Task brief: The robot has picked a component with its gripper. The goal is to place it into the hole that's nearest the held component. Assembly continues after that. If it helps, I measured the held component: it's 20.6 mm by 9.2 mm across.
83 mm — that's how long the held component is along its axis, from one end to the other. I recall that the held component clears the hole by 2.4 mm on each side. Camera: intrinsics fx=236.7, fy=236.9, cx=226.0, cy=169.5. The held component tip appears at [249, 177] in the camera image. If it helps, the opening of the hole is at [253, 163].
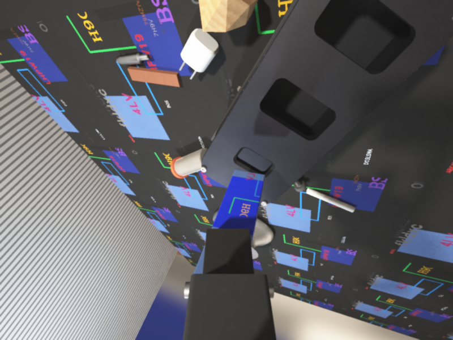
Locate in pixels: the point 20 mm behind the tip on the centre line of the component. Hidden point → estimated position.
[243, 196]

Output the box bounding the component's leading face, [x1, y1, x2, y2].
[235, 170, 264, 184]

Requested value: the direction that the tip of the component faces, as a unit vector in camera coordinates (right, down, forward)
[0.25, -0.56, 0.79]

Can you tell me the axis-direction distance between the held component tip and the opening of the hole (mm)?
17

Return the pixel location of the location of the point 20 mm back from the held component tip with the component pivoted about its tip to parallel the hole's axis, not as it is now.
[244, 197]

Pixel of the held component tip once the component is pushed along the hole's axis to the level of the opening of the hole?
[252, 162]

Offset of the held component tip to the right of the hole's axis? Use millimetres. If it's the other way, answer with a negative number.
-1

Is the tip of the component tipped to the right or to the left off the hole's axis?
Right

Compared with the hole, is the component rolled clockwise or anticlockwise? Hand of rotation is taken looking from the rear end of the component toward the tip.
Anticlockwise

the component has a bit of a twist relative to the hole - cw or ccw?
ccw

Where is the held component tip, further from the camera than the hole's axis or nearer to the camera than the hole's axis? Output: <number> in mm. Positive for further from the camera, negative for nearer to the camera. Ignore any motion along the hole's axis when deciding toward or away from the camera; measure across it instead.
0

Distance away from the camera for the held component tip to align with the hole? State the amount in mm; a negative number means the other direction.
0

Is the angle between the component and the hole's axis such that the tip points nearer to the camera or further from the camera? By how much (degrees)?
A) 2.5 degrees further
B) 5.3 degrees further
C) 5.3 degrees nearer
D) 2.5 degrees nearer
A

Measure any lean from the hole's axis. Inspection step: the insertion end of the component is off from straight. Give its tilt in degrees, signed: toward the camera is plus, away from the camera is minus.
-2.5°

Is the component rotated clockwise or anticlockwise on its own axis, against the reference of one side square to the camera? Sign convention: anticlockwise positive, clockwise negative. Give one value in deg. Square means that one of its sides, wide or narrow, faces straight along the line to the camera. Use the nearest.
8.9

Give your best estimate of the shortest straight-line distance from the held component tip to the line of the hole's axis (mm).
1
